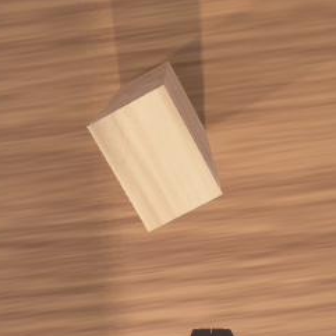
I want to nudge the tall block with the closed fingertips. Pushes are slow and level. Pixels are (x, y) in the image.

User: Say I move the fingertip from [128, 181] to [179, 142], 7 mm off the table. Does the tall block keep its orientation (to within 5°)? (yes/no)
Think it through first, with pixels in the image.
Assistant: In the image, it goes mostly right.
The center of mass is at [160, 129]. Projected to the push's height, it's at [163, 111].
The push's line passes below the center of mass.
Pushing right, below the center of mass, turns it counterclockwise.
Answer: no
